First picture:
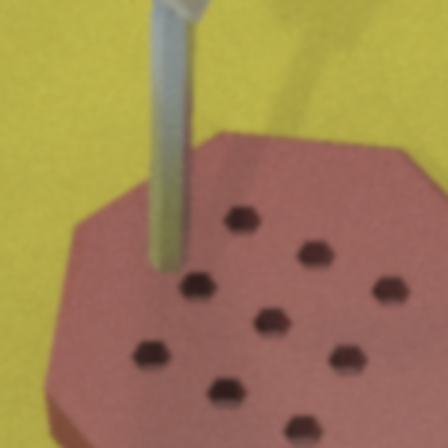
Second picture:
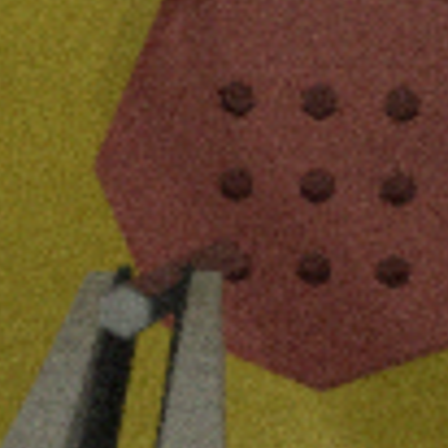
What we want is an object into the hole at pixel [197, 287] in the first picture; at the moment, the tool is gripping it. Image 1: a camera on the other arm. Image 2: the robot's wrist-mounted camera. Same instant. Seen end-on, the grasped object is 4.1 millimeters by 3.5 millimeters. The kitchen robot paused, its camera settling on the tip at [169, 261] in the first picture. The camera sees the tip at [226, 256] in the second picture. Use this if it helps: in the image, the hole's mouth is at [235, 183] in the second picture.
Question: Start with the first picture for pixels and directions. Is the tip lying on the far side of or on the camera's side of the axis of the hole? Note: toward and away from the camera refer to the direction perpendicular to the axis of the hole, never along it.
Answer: Camera's side
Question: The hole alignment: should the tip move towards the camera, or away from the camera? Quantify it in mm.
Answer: Away, 4.1 mm
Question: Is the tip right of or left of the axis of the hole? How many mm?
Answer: Left, 2.8 mm
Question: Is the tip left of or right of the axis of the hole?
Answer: Left
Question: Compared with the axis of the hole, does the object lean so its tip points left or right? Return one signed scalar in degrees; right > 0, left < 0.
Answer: -3
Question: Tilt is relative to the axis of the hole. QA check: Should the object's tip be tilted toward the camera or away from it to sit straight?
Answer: The tip should be tilted 12° away from the camera.
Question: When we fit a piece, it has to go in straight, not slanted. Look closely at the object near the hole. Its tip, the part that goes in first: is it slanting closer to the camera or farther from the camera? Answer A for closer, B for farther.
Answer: A
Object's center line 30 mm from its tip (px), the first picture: [173, 37]
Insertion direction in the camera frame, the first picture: [0.02, 0.55, 0.83]
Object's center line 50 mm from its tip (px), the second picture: [131, 307]
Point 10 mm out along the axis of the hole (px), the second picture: [229, 205]
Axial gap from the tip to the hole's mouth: 12.0 mm
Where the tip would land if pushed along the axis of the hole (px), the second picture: [233, 227]
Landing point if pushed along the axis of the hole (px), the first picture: [172, 322]
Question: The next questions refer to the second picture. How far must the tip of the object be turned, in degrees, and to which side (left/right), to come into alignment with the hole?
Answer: 4 degrees, left
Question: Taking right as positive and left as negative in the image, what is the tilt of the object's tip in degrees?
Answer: 4°
